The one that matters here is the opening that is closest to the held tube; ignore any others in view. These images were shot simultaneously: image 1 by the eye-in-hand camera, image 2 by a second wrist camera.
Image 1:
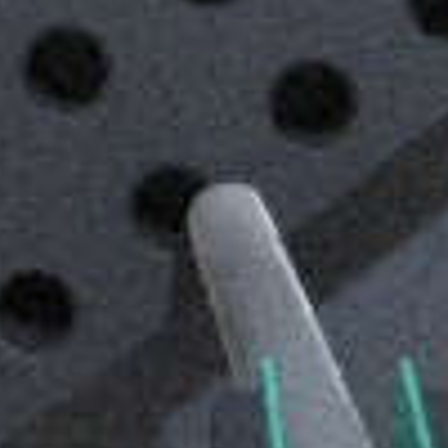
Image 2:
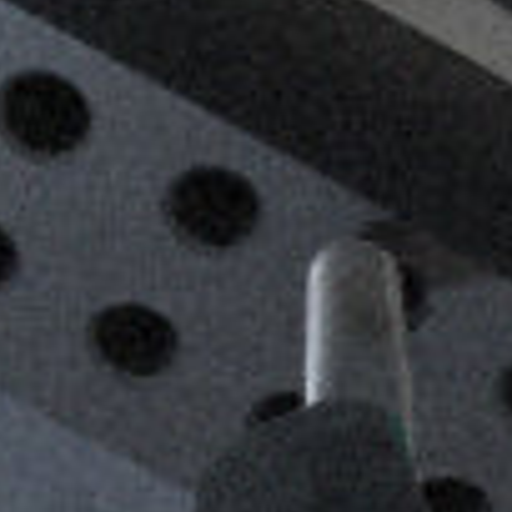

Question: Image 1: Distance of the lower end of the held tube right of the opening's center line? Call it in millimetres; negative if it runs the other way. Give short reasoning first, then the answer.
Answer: Tip at (226, 218), opening at (171, 212)
Gap along the axis ≈ 4.9 mm
Pushed straight in, it lands at (224, 212)
Its miss has a component of 53.1 px right
Scale that way ≈ 7.25 px/mm
Offset = 53.1 / 7.25 = 7.3 mm
So: 7.3

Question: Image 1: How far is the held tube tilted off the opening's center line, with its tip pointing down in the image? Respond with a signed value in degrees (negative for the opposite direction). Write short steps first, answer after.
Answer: Tip at (226, 218)
50 mm back along its center line: (294, 397)
If it were straight, that would be at (248, 297)
The difference has a component of 104.0 px down in the image
At about 9.12 px/mm, that's 104.0 / 9.12 = 11.4 mm
Its tail end leans asin(11.4 / 50) = 13° that way, so its tip points up in the image
So: -13

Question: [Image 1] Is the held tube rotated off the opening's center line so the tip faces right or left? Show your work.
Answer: Tip at (226, 218)
50 mm back along its center line: (294, 397)
If it were straight, that would be at (248, 297)
The difference has a component of 48.0 px right
At about 9.39 px/mm, that's 48.0 / 9.39 = 5.1 mm
Its tail end leans asin(5.1 / 50) = 6° that way, so its tip points left
So: Left
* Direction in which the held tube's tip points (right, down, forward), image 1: [-0.12, -0.36, 0.92]
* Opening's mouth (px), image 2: (383, 305)
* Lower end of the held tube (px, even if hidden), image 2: (354, 279)
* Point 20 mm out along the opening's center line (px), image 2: (359, 398)
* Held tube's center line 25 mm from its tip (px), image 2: (357, 363)
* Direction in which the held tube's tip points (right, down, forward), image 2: [0.08, -0.34, 0.94]
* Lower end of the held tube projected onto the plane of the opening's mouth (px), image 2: (360, 258)

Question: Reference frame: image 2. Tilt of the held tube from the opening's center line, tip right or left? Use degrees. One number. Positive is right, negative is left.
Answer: -7
